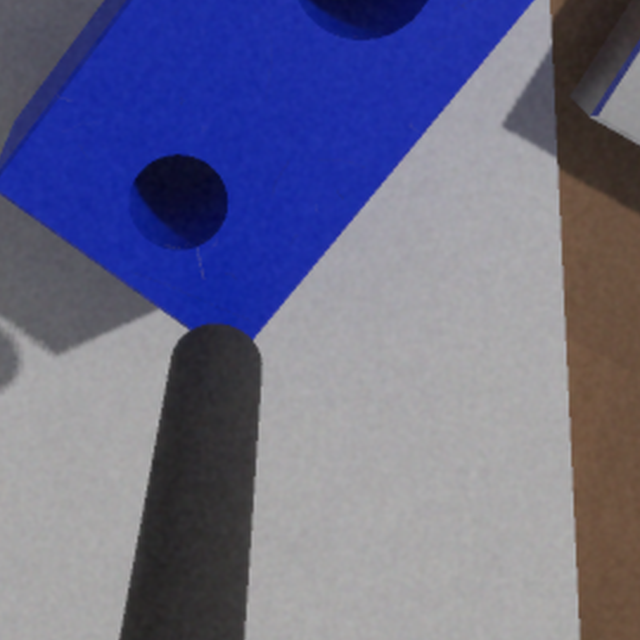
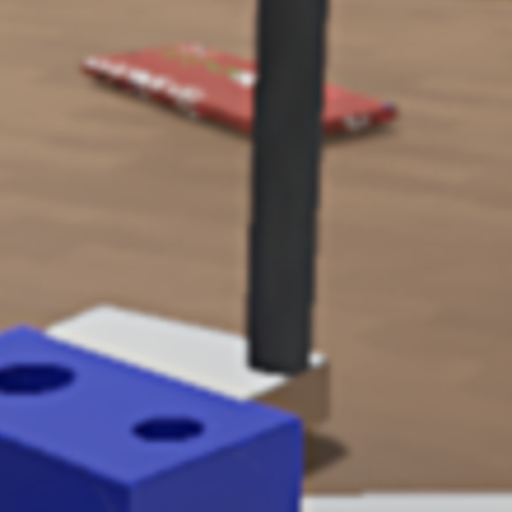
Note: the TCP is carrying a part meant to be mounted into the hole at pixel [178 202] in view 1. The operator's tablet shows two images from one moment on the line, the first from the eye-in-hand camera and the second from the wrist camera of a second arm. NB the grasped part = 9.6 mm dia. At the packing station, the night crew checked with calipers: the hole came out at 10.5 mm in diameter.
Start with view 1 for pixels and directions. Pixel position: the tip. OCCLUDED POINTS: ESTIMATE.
(216,365)
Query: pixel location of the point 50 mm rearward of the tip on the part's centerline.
(183,633)
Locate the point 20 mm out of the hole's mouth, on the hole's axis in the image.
(177,260)
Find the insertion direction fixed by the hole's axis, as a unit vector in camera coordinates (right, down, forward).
[0.01, -0.33, 0.94]
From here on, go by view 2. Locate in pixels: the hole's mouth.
(168,429)
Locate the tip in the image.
(277,363)
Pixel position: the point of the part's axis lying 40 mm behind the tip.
(289,82)
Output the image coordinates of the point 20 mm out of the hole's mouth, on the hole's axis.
(163,293)
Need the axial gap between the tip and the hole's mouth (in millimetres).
9 mm
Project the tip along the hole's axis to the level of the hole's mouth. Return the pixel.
(278,422)
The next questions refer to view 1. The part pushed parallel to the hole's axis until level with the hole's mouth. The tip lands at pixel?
(215,336)
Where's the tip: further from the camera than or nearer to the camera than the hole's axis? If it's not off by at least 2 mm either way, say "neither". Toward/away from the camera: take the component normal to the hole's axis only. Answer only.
further
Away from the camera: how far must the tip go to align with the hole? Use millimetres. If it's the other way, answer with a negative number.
-15
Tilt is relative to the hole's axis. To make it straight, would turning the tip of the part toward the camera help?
No
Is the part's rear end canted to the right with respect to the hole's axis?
no
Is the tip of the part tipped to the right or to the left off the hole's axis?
right
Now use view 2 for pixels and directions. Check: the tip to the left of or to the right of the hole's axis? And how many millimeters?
right, 15 mm
